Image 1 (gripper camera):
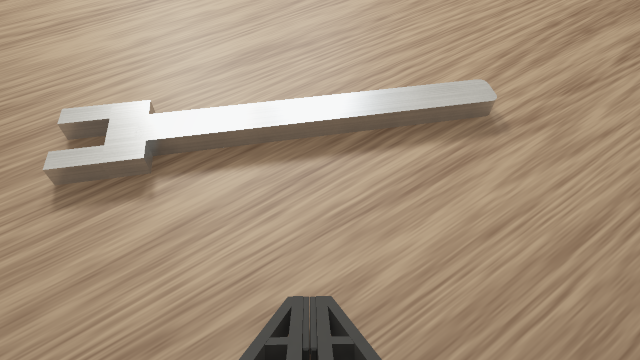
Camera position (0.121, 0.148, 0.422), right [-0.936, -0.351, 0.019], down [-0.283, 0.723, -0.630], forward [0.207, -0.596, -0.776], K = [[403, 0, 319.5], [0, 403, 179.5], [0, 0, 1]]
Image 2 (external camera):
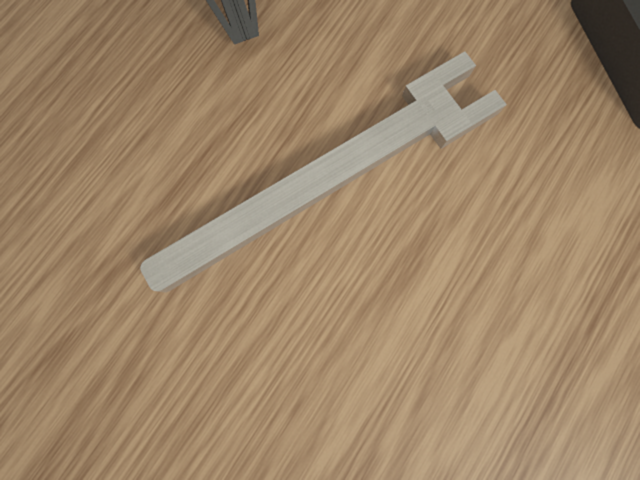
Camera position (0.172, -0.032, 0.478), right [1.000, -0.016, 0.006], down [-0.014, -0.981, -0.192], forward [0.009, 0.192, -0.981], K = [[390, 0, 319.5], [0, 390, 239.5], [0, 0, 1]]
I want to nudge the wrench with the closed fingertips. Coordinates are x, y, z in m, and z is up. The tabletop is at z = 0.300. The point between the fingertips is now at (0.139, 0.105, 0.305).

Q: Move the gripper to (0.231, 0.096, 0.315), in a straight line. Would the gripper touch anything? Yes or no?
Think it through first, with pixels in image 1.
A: Path of the gripper's tip: (309, 305) to (66, 173)
Height above the table: 0.005 m to 0.015 m
Nothing is in the way.
Answer: No

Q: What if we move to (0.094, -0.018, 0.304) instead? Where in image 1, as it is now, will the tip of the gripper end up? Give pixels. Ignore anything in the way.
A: (499, 96)

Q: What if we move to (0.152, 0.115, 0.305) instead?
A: (255, 321)
